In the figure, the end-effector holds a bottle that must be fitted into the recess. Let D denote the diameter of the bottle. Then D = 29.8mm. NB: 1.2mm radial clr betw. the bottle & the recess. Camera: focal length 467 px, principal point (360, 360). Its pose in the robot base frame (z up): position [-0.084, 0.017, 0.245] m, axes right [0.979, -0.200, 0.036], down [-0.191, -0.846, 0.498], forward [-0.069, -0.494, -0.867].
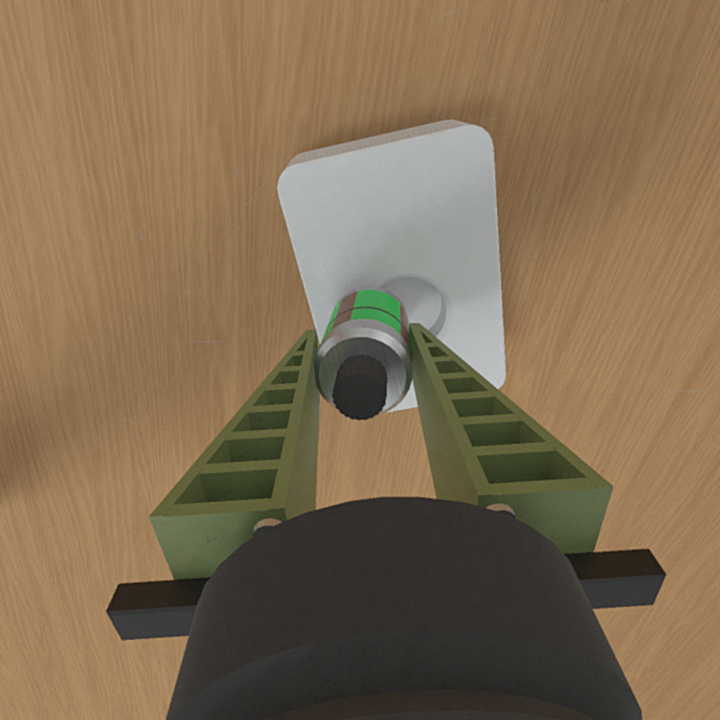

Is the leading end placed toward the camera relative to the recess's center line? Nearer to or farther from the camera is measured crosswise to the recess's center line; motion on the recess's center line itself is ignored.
yes

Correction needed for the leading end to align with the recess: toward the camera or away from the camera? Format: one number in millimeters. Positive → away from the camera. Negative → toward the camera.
3

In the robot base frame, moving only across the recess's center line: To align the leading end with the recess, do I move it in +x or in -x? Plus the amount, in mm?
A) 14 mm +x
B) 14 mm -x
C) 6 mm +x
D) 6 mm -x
A

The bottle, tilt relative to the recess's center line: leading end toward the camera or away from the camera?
away

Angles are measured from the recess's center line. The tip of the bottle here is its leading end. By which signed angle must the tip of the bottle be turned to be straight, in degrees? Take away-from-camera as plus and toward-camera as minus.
-6°

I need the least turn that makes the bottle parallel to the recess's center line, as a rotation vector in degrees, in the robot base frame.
[6, 5, 0]

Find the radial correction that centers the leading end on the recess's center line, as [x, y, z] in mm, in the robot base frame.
[14.2, -3.0, 0.0]

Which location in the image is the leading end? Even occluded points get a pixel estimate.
(370, 321)

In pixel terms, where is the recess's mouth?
(406, 317)

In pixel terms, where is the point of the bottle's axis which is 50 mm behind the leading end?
(361, 381)

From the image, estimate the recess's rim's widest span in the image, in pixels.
82 px

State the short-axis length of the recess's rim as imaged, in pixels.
73 px

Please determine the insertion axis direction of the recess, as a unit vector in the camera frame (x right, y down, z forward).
[-0.04, -0.50, 0.87]

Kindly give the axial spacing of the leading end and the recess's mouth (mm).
3 mm

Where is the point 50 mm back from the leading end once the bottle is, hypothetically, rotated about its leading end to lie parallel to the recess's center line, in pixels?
(379, 394)

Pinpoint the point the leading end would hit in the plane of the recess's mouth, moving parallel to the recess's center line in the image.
(369, 318)
